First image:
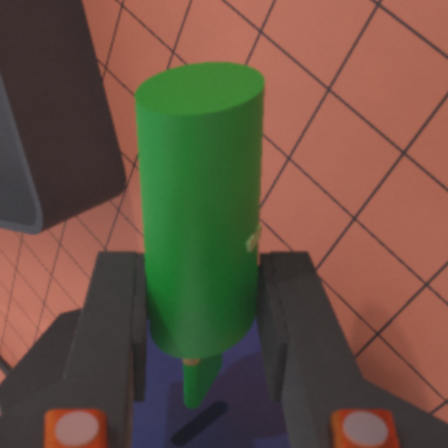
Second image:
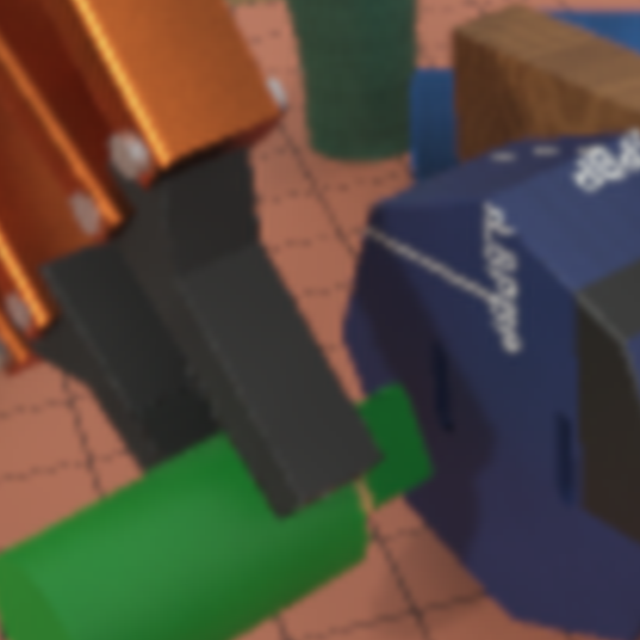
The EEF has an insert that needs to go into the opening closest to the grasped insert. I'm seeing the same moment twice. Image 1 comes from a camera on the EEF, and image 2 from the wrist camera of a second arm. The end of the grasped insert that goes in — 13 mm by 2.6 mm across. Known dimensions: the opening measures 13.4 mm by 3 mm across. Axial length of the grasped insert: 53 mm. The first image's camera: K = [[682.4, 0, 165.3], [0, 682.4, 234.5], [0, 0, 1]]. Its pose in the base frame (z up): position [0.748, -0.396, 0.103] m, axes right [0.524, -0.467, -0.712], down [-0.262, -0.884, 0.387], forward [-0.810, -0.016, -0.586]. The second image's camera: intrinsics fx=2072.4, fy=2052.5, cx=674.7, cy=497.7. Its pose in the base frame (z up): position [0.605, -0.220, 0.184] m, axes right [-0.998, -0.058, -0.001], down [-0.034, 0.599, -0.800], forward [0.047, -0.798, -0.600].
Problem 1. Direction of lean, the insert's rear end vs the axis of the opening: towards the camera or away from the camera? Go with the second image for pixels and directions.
towards

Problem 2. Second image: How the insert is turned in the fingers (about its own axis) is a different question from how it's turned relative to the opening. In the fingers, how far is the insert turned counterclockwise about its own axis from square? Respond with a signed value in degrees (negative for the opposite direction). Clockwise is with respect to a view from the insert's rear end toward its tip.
-25

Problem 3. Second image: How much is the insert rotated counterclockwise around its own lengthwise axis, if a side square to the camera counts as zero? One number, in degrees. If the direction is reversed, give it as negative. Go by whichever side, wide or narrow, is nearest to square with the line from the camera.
-22

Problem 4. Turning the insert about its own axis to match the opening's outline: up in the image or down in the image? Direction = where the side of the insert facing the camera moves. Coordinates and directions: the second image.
down

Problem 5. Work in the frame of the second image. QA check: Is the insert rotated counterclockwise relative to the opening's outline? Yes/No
Yes

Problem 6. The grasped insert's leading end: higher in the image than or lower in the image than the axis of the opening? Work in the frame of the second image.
lower
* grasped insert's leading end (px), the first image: (204, 384)
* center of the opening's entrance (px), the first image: (200, 422)
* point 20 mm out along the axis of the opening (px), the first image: (203, 335)
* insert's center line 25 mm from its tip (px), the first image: (202, 263)
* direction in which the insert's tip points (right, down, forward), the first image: [0.04, 0.86, 0.51]
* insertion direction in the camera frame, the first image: [0.01, 0.84, 0.55]
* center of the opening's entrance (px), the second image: (441, 387)
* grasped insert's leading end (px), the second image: (412, 430)
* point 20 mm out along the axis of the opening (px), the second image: (311, 454)
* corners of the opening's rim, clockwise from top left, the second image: (430, 337), (445, 347), (453, 435), (437, 425)
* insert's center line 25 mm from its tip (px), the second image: (250, 523)
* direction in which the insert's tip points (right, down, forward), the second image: [0.67, -0.45, 0.59]
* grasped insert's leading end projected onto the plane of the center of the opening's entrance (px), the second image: (452, 409)
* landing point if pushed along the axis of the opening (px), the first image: (203, 409)
